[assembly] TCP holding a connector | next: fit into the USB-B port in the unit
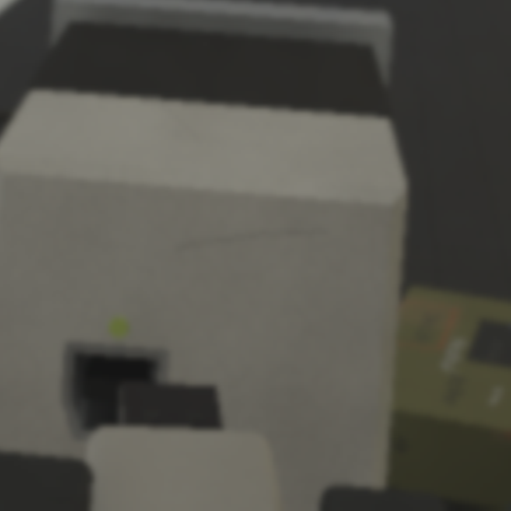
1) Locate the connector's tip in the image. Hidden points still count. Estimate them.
(165, 423)

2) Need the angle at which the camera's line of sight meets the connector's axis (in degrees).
28°

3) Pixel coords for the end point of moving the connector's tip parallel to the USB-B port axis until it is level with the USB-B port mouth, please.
(180, 328)

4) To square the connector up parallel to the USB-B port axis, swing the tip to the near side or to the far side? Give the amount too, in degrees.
far side, 4°

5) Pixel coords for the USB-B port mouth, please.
(113, 394)

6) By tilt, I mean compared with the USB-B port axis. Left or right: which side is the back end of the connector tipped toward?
Right

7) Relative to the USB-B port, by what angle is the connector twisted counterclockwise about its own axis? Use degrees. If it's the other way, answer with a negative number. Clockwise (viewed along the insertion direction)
-1

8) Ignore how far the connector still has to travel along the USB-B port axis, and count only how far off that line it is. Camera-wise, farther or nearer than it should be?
Nearer
